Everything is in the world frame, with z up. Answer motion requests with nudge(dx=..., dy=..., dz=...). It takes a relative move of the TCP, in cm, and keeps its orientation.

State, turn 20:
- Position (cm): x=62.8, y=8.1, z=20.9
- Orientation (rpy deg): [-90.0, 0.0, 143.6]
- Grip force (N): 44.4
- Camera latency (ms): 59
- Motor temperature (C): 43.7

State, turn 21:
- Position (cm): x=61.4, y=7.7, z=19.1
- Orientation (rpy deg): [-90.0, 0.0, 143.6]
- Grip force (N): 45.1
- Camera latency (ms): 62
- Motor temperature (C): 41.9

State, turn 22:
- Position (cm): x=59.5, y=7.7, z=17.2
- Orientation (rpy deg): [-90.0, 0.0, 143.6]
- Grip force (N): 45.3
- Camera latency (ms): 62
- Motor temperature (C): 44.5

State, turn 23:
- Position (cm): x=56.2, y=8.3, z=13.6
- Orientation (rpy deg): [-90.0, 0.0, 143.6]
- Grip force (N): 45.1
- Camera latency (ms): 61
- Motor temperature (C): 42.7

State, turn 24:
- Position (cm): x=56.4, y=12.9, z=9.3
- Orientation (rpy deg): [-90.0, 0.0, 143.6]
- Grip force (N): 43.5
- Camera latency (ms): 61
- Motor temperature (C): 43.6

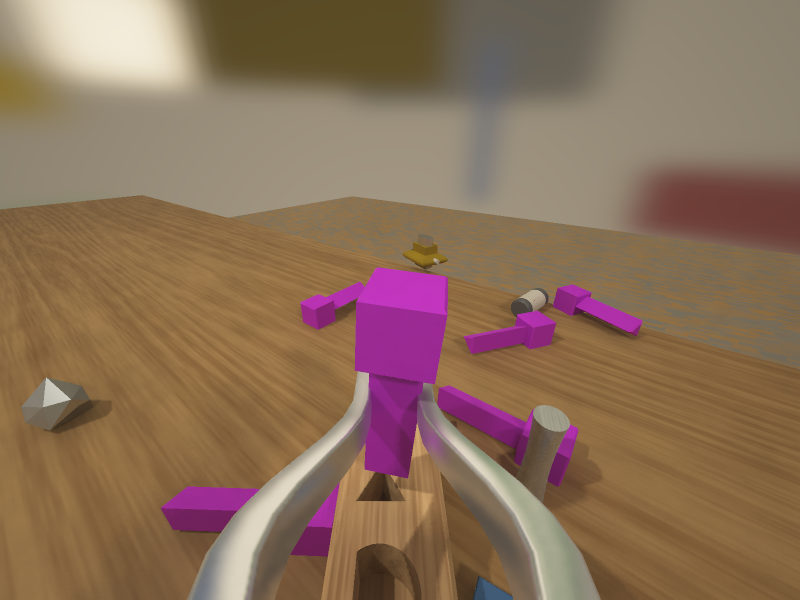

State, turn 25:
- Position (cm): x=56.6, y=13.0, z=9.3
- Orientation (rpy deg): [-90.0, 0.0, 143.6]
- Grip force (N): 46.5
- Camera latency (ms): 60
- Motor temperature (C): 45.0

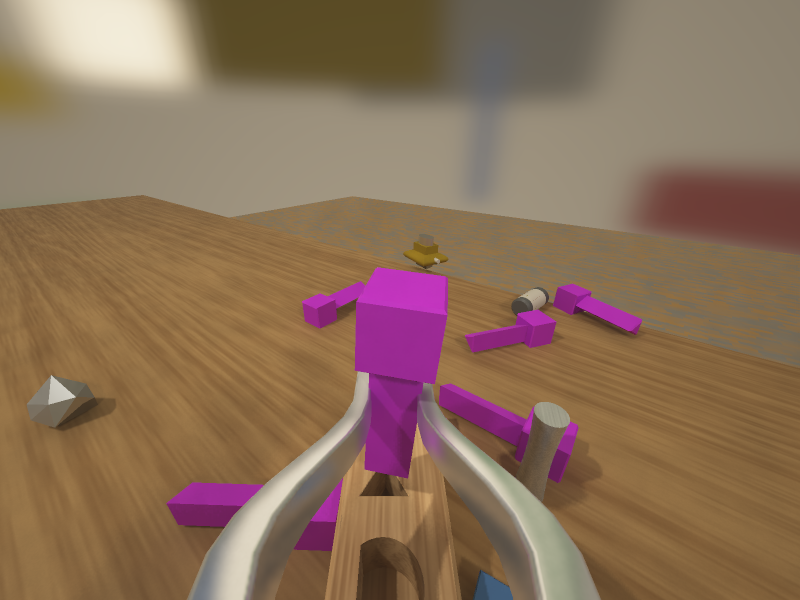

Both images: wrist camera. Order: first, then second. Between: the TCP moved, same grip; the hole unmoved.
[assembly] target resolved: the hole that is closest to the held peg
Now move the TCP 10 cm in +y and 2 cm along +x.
nudge(dx=2.0, dy=10.0, dz=0.0)
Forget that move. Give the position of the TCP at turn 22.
x=59.5, y=7.7, z=17.2
